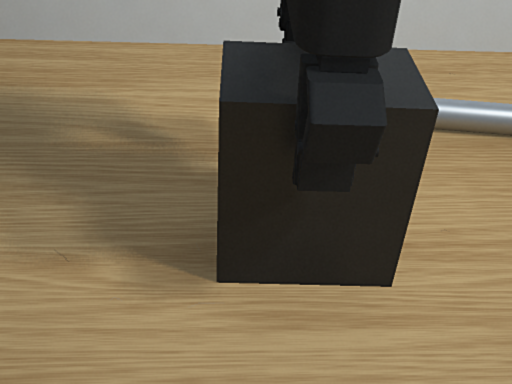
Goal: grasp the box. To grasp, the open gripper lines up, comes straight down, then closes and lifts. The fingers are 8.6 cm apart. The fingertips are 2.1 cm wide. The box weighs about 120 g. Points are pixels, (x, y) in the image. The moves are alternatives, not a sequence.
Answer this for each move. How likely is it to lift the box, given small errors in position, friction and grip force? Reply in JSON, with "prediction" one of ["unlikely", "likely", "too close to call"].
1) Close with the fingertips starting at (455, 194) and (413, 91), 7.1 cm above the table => {"prediction": "too close to call"}
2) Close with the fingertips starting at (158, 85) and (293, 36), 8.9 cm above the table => {"prediction": "unlikely"}
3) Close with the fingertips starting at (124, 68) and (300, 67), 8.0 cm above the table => {"prediction": "unlikely"}
